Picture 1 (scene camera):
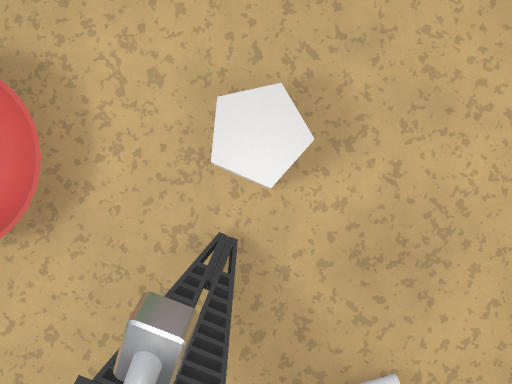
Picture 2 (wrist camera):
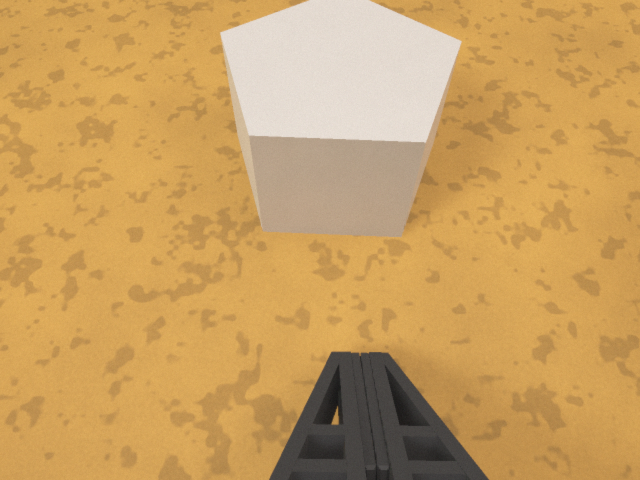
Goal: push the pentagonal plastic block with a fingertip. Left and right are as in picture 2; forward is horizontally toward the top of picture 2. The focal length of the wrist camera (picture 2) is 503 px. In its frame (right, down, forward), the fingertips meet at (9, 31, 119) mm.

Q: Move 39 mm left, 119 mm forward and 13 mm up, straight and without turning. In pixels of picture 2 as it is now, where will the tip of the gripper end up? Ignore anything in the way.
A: (233, 24)

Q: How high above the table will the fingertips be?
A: 17 mm

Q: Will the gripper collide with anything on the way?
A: Yes.
